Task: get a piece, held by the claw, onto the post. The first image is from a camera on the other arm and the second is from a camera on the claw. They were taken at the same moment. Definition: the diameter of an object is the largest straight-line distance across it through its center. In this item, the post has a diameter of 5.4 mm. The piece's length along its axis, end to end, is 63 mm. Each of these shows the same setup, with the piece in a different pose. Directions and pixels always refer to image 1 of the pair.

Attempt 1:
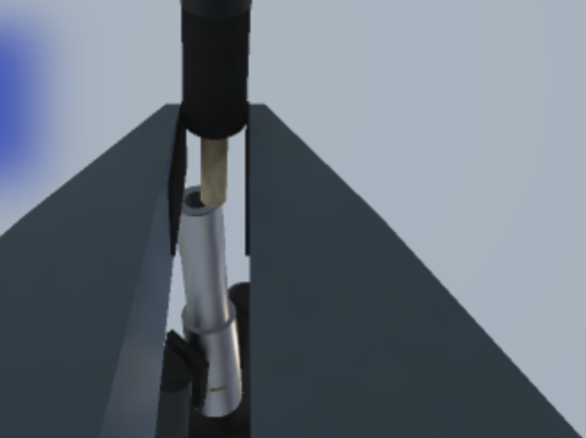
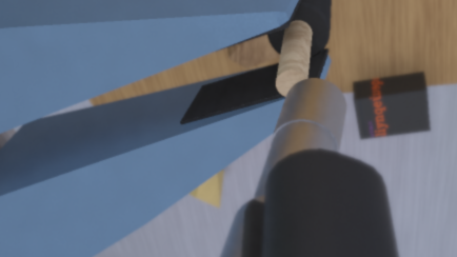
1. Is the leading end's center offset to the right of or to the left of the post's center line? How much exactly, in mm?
3 mm left
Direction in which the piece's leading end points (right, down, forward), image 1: [-0.05, -0.86, -0.50]

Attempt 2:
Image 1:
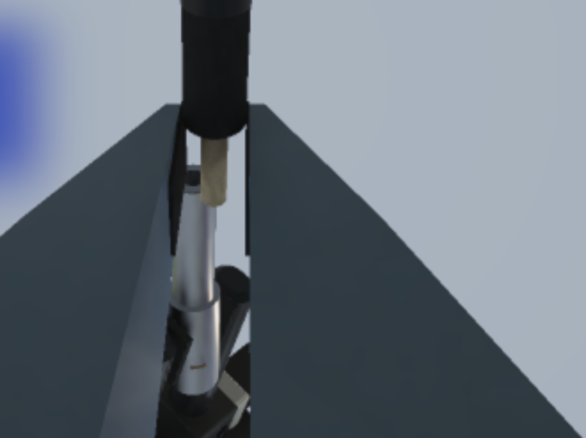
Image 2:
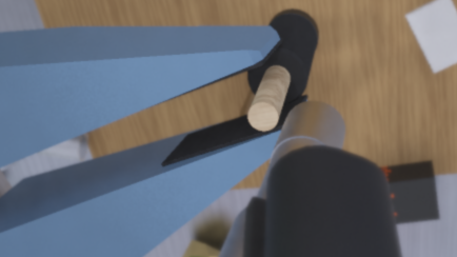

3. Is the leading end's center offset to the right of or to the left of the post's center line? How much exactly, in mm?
4 mm left
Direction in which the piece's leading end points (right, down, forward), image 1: [0.03, -0.87, -0.50]
